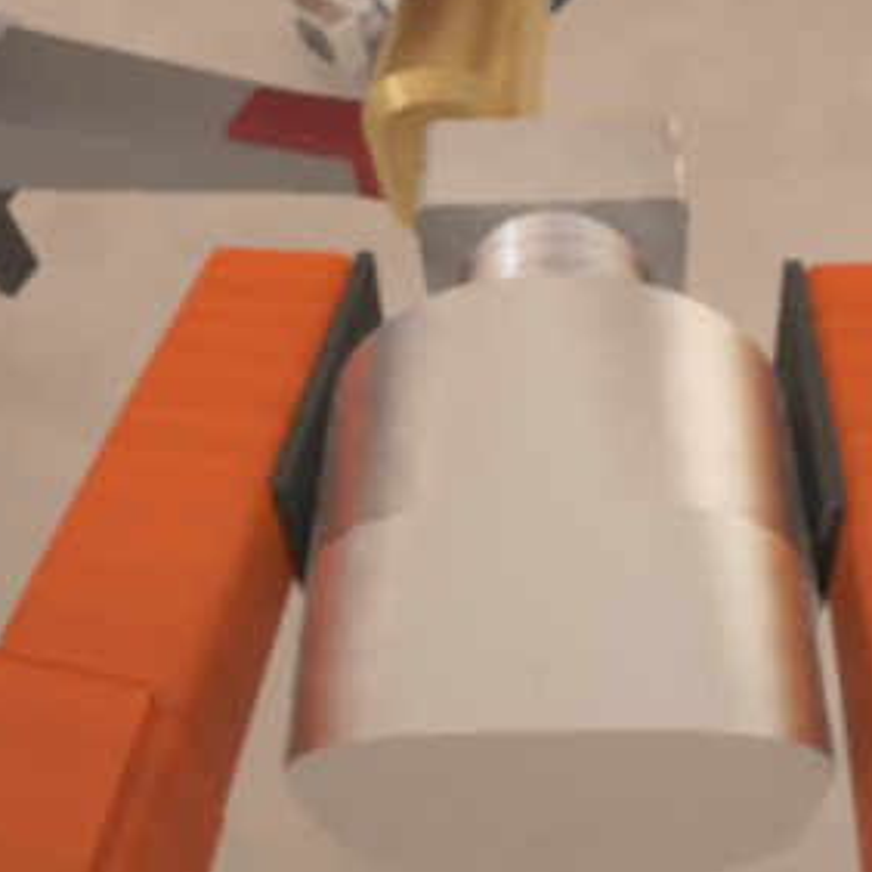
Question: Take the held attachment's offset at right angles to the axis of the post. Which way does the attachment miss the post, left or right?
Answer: right
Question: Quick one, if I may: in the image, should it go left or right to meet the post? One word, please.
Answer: left
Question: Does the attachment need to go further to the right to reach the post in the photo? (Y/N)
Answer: N
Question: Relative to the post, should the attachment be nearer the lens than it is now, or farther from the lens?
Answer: Farther
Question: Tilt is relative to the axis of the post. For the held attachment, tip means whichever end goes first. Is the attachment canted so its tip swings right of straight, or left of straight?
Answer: Left
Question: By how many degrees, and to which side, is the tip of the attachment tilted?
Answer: 3° to the left
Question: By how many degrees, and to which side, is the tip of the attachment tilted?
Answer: 3° to the left
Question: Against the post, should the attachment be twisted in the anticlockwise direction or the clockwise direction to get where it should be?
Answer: anticlockwise
